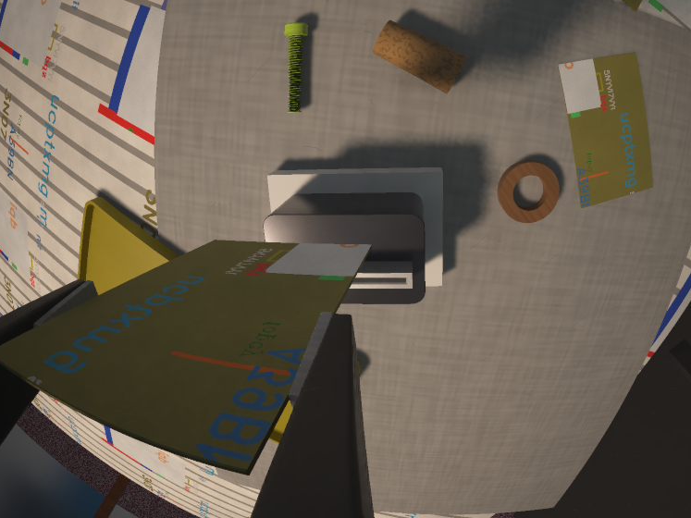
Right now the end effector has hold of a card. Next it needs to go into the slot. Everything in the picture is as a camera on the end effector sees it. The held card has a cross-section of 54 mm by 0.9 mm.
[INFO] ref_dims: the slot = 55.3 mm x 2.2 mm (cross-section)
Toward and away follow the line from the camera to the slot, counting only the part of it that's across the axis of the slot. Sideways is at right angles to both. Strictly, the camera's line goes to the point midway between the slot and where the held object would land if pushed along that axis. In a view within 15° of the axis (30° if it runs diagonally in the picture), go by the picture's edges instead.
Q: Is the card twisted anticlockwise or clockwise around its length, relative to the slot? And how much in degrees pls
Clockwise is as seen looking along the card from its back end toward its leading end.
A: 0 deg
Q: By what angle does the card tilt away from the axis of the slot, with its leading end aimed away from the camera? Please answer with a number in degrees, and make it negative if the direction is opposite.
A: 5
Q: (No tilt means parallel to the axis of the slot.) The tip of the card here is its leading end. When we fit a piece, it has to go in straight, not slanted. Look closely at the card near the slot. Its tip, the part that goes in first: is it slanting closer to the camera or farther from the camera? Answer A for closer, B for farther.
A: B
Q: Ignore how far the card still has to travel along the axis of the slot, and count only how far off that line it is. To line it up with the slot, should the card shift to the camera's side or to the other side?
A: the other side
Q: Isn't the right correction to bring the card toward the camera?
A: No
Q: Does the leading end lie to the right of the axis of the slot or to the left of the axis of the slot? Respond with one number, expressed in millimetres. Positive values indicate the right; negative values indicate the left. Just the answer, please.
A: -23.3
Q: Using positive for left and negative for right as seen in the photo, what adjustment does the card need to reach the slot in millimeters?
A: -23.3 mm
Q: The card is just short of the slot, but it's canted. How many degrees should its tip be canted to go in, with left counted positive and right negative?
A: +6°
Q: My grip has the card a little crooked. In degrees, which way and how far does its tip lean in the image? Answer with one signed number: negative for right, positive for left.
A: -6°
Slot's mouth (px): (340,280)
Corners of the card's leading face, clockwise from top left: (218,239), (367,244), (367,247), (218,242)
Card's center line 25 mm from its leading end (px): (253,268)
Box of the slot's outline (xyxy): [280, 276, 405, 283]
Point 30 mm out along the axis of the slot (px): (326,319)
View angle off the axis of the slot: 30 deg
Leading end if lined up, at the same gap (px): (323,328)
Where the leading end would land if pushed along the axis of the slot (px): (315,210)
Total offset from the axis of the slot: 32.3 mm
